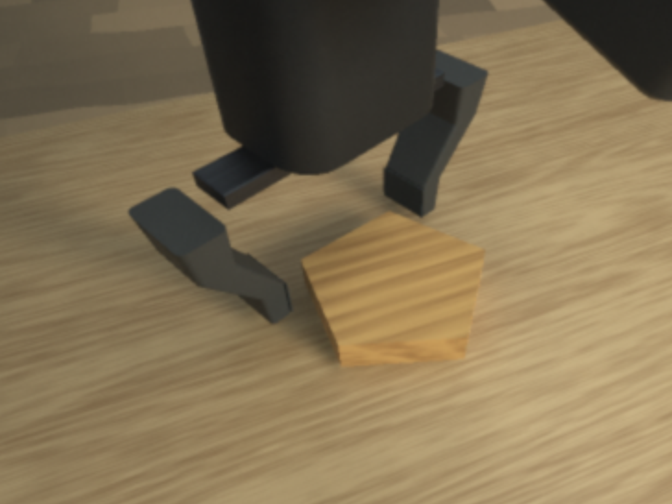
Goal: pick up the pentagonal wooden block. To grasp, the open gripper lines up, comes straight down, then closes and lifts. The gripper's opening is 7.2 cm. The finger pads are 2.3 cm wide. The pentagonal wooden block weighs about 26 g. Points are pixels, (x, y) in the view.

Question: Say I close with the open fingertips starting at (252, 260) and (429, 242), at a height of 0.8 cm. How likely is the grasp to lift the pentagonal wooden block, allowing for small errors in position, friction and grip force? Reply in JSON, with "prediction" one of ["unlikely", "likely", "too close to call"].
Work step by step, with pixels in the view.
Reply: Way in: a finger hits the pentagonal wooden block at (435, 253).
Answer: {"prediction": "unlikely"}
